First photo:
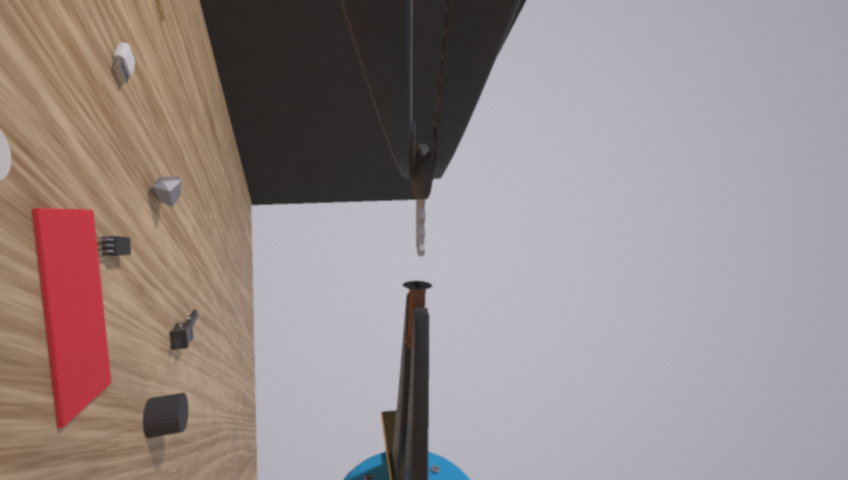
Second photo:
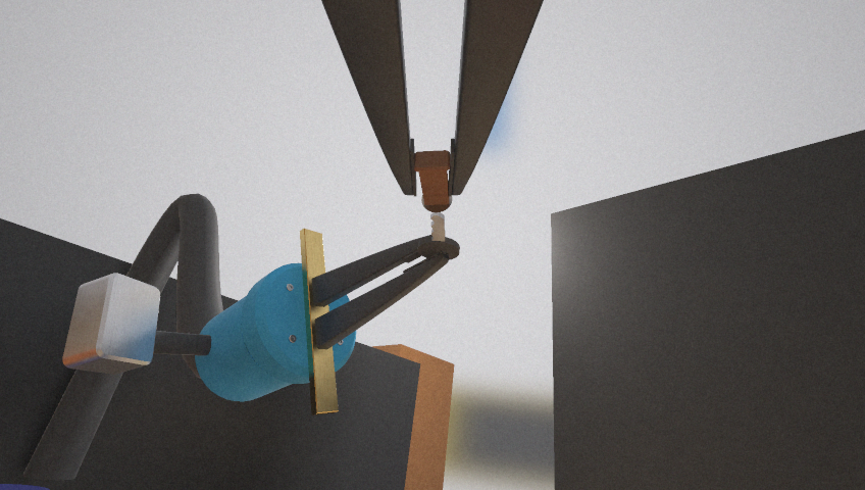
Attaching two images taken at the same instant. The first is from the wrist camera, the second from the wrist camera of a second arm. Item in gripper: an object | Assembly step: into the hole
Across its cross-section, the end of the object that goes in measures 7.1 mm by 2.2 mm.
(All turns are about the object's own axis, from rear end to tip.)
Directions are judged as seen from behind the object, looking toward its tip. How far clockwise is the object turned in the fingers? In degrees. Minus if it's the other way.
-16
